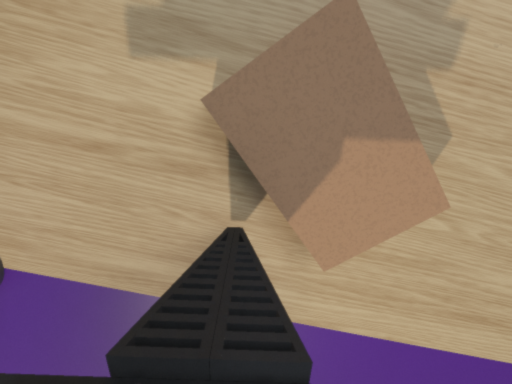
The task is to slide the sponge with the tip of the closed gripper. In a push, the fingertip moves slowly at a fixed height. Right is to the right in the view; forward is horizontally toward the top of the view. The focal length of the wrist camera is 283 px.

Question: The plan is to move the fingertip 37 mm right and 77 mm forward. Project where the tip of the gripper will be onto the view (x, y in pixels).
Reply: (310, 88)

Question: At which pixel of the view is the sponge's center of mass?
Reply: (327, 149)

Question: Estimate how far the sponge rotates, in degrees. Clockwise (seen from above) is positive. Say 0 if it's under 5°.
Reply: 38
